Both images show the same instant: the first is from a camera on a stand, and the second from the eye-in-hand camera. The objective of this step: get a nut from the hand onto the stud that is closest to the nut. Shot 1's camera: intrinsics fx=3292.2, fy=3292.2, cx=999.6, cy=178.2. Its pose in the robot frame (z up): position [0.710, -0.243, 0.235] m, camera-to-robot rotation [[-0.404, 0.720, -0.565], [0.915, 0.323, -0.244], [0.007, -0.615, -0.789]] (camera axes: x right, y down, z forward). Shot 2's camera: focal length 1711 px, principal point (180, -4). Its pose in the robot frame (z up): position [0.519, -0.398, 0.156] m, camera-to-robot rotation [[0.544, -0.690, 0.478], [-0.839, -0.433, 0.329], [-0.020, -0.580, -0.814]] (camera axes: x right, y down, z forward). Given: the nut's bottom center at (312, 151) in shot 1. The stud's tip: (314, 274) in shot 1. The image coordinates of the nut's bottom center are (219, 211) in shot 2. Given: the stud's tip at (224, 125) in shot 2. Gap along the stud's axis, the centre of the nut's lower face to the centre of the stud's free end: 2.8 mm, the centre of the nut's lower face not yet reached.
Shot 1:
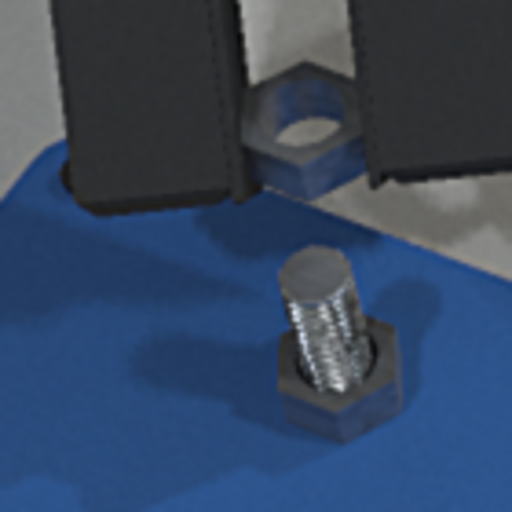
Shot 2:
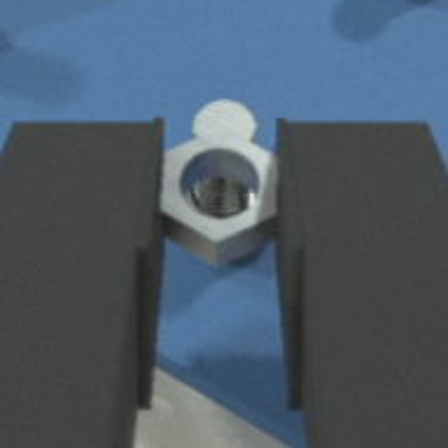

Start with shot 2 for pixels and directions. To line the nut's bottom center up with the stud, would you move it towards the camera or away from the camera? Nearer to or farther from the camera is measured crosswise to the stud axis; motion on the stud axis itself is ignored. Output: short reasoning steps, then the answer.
Shot 2: bottom at (219, 211), stud at (224, 125)
Shot 1: bottom at (312, 151), stud at (314, 274)
Let g be the gap along the axis, d the offset away from shot 2's camera, and s the offset to the right in shot 2
s ≈ -0.4 mm
In shot 2 it looks -7.5 mm out along the axis: 0.52 g + 0.86 d = -7.5
In shot 1 it looks 9.7 mm out along the axis: 0.61 g - 0.78 d + 0.15 s = 9.7
Solving: g = 2.7 mm, d = -10.4 mm
Final answer: away

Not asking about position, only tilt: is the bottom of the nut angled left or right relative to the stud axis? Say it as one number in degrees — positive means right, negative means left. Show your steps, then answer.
Bottom at (219, 211)
10 mm back along its center line: (219, 153)
If it were straight, that would be at (219, 153)
The difference has a component of 0.0 px right
At about 12.14 px/mm, that's 0.0 / 12.14 = 0.0 mm
Its tail end leans asin(0.0 / 10) = 0° that way
Final answer: 0
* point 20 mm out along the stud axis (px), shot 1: (272, 117)
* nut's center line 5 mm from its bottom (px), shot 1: (302, 112)
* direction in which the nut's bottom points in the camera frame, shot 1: [-0.01, 0.61, 0.79]
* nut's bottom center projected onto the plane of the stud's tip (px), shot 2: (219, 226)
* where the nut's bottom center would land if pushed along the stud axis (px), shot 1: (317, 172)

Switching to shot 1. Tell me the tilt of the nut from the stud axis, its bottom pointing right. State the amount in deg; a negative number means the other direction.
0

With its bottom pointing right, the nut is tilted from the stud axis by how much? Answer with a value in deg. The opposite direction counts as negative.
0
